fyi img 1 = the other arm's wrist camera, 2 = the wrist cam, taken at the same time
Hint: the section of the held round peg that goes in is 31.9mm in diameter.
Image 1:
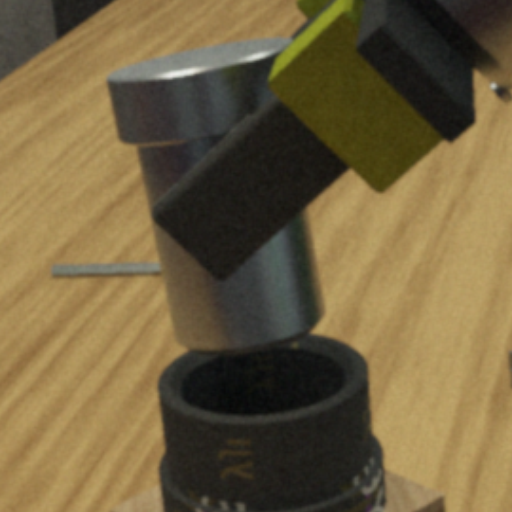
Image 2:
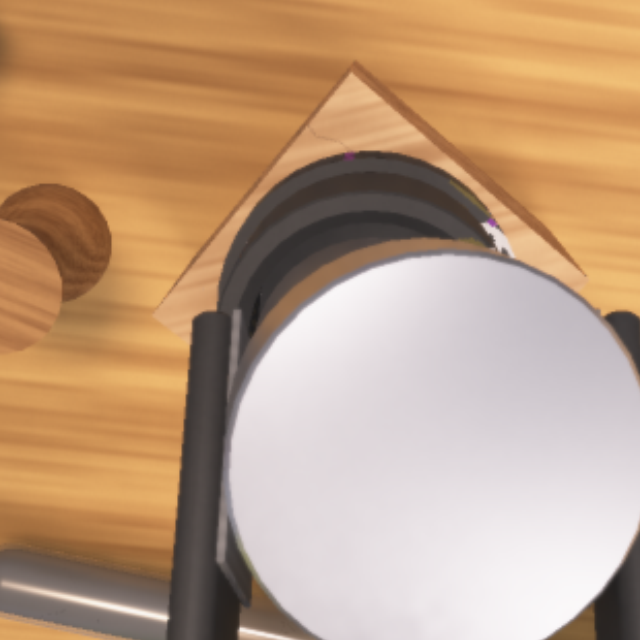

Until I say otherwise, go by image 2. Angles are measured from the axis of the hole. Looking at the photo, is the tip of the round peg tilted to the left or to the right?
To the left.
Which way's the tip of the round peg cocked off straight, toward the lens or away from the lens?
Away
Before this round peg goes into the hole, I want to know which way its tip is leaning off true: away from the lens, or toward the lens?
Away from the lens
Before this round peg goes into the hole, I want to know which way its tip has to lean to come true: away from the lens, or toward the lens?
Toward the lens
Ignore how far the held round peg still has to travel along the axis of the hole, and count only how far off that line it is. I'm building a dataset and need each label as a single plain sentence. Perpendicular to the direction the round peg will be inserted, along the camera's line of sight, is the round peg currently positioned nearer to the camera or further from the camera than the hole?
It is positioned nearer to the camera.
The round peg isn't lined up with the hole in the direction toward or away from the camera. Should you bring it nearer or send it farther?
Farther
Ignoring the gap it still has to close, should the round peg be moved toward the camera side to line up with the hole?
No
